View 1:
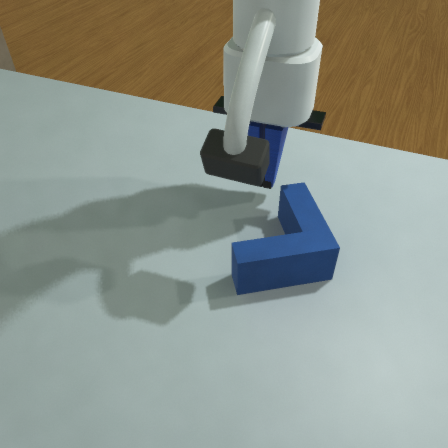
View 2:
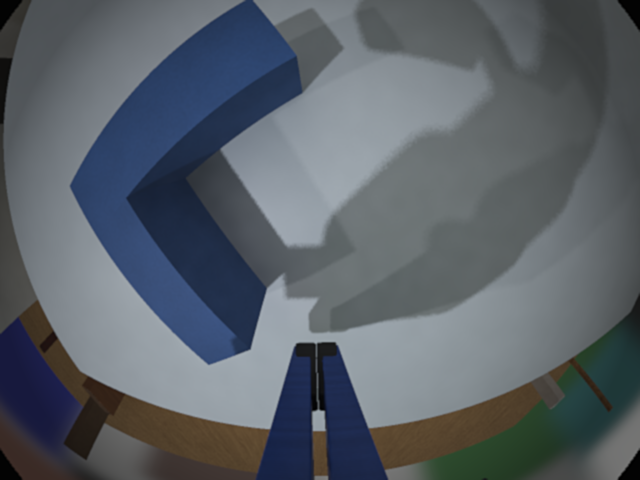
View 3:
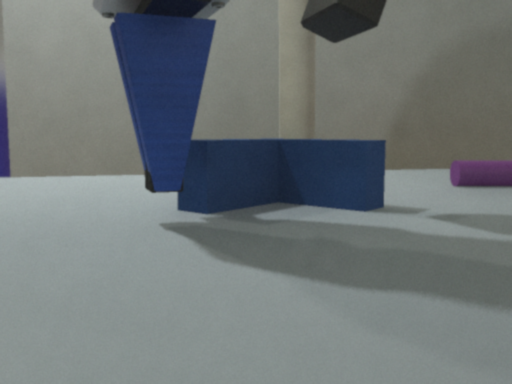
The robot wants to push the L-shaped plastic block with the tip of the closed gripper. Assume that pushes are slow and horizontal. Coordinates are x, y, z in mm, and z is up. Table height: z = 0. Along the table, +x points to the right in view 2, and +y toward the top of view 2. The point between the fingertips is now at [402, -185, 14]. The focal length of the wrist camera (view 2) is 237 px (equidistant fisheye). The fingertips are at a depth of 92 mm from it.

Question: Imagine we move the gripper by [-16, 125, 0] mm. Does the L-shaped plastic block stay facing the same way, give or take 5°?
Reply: No
